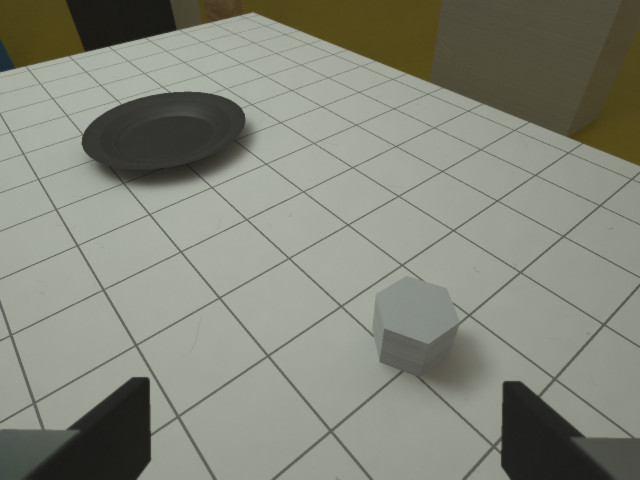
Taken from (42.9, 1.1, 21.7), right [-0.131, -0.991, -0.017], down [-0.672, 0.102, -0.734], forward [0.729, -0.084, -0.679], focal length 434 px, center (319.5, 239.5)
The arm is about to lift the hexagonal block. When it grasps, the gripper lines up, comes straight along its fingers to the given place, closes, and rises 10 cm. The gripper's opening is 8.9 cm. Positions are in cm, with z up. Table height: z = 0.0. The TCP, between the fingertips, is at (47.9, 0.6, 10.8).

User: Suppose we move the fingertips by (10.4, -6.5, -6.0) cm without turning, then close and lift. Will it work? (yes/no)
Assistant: no

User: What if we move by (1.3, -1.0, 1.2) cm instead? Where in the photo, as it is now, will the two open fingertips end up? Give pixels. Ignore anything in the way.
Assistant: (185, 344) and (527, 347)

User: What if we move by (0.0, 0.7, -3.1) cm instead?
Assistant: (156, 467) and (449, 472)

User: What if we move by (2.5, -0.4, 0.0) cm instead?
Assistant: (177, 336) and (475, 338)
